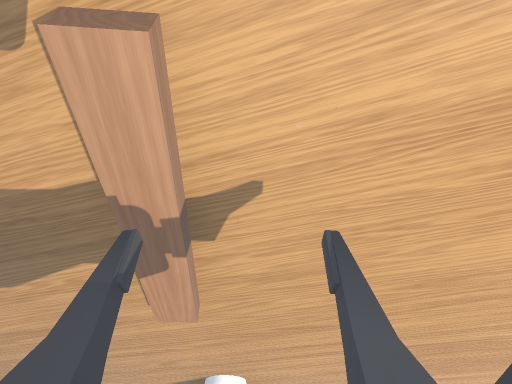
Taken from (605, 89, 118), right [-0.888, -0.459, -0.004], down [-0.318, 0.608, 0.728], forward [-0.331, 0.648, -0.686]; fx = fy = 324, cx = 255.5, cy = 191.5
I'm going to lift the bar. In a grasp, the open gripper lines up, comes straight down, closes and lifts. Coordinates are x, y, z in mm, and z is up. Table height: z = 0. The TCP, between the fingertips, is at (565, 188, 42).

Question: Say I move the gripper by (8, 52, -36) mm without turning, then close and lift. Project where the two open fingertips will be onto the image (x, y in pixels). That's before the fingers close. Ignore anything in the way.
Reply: (120, 227) and (248, 228)

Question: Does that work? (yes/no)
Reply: yes
